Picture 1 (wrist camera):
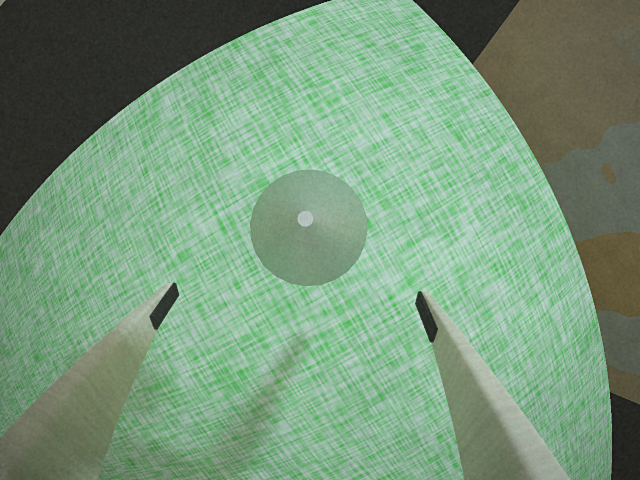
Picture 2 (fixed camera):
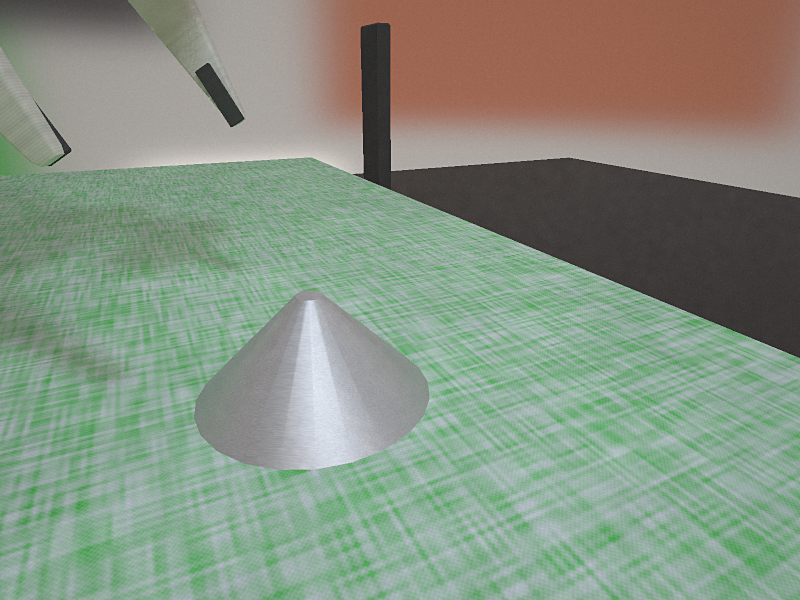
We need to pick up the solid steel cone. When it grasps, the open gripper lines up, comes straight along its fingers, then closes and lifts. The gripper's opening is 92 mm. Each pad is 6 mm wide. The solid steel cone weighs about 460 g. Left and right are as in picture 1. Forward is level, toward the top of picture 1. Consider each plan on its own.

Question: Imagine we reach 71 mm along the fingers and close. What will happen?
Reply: It slips out of the fingers as they lift.

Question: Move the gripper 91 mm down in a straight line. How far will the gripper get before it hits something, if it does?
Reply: About 80 mm
